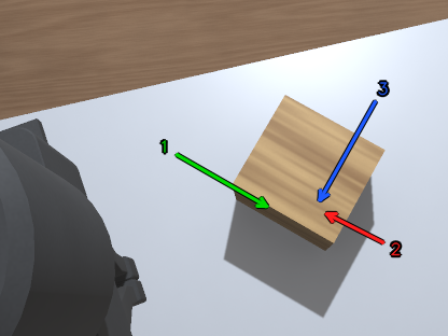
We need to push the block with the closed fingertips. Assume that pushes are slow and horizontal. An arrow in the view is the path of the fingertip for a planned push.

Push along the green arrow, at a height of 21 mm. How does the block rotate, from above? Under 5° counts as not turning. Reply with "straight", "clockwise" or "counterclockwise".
counterclockwise
